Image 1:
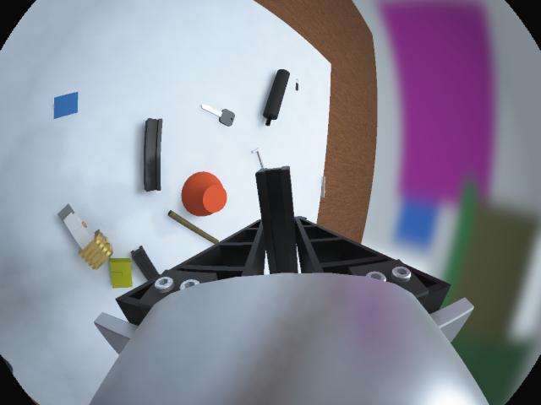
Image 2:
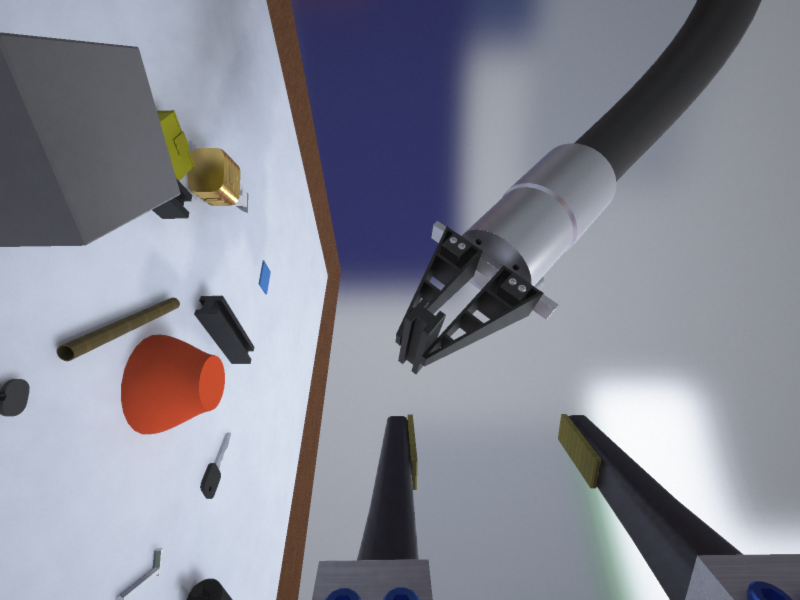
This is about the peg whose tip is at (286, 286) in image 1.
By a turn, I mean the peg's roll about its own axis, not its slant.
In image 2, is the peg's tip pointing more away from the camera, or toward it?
Toward
